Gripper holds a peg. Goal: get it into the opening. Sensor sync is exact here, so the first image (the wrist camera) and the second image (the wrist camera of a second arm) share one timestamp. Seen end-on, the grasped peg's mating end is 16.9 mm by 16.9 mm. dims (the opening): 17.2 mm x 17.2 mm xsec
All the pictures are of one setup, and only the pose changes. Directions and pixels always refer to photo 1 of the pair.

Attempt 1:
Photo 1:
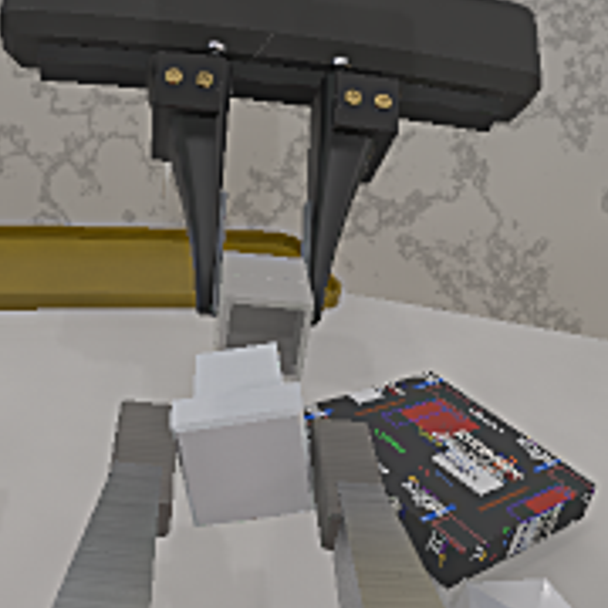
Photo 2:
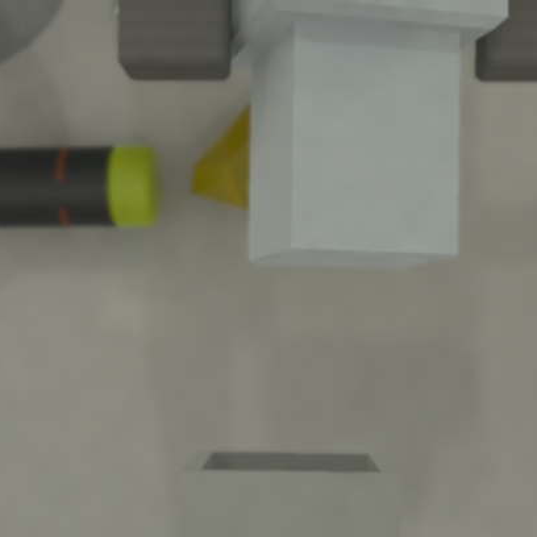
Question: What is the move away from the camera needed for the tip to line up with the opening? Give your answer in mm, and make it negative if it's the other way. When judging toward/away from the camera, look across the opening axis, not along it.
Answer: +1
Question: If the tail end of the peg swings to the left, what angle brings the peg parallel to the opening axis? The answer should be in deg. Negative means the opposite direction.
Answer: -0.4
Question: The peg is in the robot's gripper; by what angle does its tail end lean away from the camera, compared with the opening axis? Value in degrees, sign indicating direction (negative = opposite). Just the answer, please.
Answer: -0.2
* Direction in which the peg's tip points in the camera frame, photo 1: [0.00, -0.47, 0.88]
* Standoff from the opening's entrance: 21 mm

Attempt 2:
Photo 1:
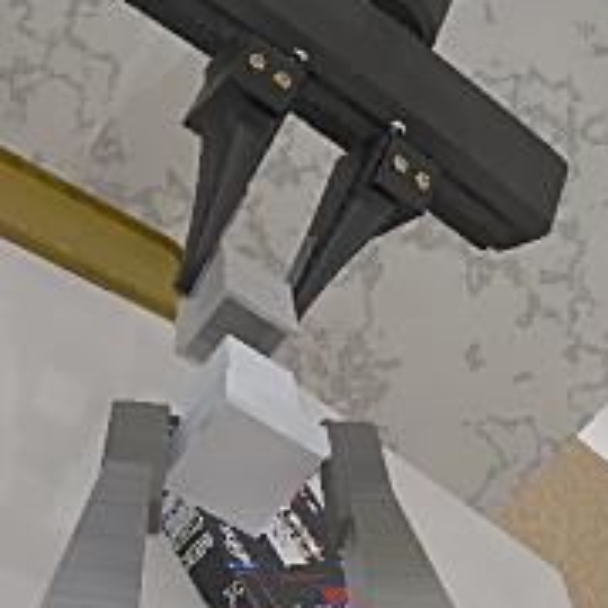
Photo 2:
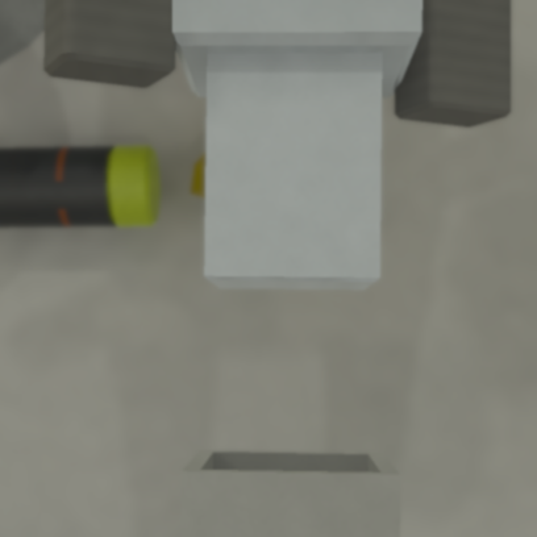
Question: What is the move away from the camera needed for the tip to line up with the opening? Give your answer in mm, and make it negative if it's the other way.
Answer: 0
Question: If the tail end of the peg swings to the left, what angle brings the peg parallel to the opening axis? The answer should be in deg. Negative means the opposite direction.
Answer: -0.1
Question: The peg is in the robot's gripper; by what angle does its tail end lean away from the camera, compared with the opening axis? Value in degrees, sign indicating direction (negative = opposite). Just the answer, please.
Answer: -0.3
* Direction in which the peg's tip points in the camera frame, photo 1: [0.00, -0.46, 0.89]
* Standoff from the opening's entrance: 18 mm
